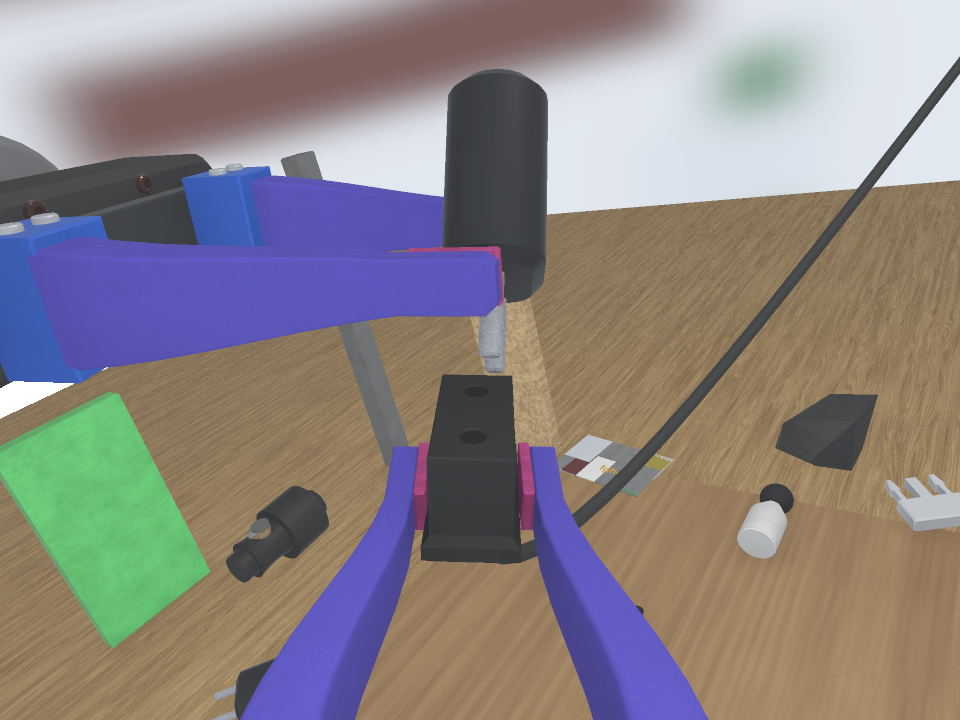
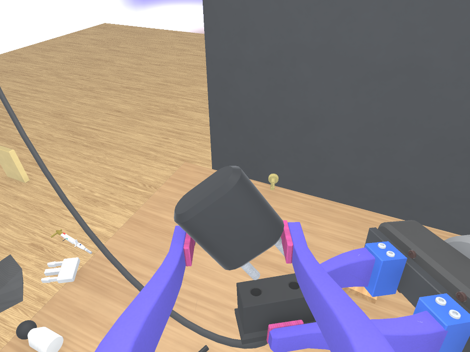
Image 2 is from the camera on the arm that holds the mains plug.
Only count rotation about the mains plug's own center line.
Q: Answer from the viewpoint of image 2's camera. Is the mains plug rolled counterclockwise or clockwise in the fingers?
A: Counterclockwise
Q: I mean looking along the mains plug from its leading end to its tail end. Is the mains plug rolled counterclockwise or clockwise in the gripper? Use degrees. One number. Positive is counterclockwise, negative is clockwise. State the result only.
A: -9.2
